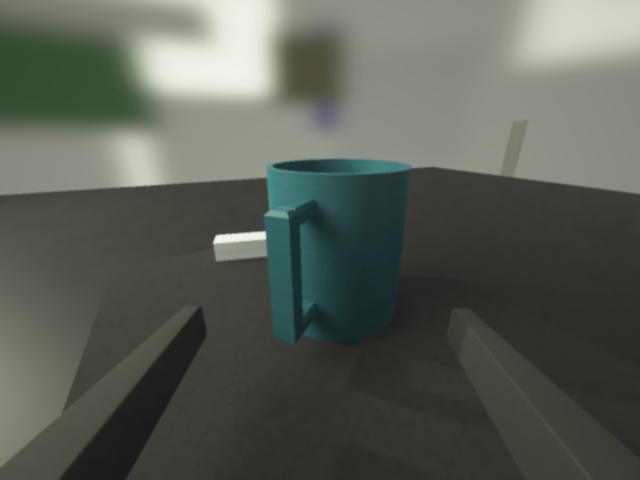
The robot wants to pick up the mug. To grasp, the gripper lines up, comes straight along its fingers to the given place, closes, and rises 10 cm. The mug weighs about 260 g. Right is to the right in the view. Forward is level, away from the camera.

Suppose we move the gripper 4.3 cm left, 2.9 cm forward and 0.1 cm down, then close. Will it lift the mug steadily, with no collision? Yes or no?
Yes
